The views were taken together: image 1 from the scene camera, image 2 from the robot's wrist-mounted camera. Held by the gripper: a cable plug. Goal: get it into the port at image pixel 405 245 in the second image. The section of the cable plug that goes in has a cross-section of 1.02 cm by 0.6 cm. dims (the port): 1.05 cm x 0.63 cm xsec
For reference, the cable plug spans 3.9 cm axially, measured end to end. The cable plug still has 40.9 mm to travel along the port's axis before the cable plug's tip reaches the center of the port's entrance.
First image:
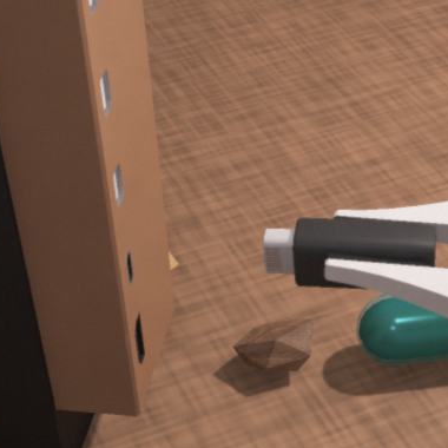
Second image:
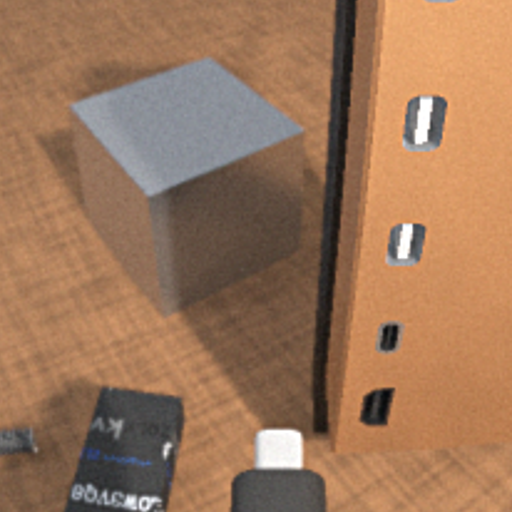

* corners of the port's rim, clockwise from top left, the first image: (119, 160), (124, 195), (117, 210), (113, 175)
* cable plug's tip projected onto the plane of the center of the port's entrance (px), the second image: (278, 244)
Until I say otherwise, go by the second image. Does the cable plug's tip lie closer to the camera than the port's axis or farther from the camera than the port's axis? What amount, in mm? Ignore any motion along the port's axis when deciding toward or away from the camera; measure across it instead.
closer, 3.4 mm
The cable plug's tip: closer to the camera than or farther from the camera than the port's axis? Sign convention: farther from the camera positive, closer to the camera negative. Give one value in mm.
-3.4
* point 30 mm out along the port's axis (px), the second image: (431, 383)
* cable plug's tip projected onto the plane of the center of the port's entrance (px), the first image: (95, 237)
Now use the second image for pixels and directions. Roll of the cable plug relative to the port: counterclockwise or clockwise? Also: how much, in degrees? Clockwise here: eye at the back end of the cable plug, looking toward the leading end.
counterclockwise, 1°
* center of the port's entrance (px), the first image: (118, 185)
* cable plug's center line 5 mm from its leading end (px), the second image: (278, 479)
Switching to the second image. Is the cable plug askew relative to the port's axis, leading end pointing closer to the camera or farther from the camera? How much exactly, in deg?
farther, 3°
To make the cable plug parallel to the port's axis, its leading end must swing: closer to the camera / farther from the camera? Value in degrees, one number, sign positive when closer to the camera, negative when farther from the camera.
3
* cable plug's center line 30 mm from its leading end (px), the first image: (394, 255)
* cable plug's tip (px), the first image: (265, 250)
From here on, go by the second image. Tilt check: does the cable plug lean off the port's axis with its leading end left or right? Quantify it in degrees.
0°
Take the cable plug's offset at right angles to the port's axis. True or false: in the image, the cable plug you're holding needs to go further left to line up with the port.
False
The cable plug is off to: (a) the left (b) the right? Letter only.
a
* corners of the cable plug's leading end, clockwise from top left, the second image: (255, 428), (301, 428), (300, 467), (256, 467)
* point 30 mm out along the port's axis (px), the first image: (236, 194)
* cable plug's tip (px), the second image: (278, 449)
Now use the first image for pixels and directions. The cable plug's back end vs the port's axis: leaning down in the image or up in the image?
up
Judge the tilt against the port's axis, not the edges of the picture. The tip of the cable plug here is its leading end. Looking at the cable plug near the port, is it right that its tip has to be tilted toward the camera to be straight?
Yes
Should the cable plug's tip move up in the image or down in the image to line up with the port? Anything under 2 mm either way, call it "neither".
up
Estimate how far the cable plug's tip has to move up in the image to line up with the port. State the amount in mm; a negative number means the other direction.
13.1
